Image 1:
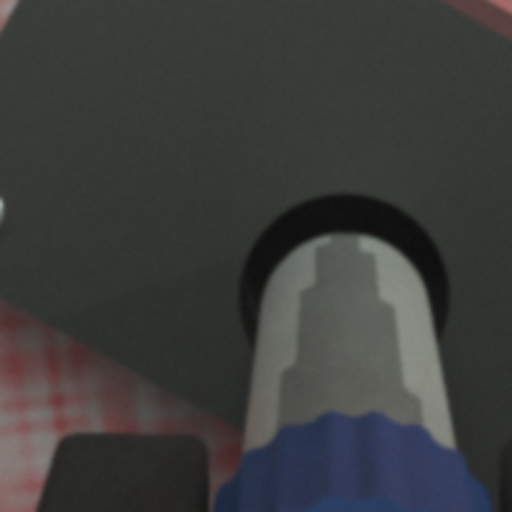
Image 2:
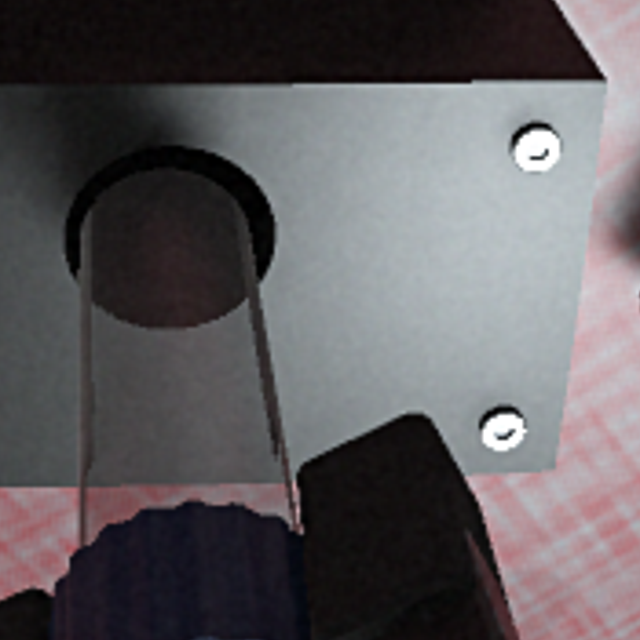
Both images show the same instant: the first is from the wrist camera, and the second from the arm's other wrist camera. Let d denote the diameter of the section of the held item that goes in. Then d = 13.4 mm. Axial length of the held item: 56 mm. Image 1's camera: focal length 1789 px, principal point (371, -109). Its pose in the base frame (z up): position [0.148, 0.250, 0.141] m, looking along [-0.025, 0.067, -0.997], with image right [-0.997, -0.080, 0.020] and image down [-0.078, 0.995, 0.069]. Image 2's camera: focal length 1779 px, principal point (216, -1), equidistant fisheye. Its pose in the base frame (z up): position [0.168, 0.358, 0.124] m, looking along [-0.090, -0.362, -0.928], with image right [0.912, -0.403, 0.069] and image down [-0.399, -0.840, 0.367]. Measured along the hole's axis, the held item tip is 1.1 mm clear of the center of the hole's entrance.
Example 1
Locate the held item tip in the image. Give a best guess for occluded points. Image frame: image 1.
(344, 312)

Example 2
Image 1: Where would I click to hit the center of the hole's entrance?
(344, 297)

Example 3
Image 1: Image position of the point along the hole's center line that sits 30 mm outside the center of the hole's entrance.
(346, 436)

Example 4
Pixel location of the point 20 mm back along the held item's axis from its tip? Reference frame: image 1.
(347, 401)

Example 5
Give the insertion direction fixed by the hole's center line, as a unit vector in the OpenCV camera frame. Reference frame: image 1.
[-0.02, -0.07, 1.00]

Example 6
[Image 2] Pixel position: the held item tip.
(164, 238)

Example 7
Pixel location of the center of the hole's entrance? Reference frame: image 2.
(170, 240)

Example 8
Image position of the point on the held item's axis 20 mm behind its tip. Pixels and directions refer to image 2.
(176, 378)

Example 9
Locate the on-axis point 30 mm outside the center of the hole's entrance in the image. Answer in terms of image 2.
(191, 463)

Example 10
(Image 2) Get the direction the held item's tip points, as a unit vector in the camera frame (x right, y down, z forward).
[-0.07, -0.37, 0.93]

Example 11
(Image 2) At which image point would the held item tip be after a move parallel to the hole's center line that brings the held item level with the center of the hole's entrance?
(163, 231)

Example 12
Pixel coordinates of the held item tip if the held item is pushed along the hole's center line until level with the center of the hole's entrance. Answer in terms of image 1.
(344, 308)

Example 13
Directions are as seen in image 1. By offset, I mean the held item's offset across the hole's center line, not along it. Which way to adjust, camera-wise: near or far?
Near.

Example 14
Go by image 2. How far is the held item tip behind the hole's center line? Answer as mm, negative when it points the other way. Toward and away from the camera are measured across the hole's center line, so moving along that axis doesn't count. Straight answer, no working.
-0.8

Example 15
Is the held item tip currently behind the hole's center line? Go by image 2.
no

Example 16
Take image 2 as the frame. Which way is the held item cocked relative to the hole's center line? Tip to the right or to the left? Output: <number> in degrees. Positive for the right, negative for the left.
0
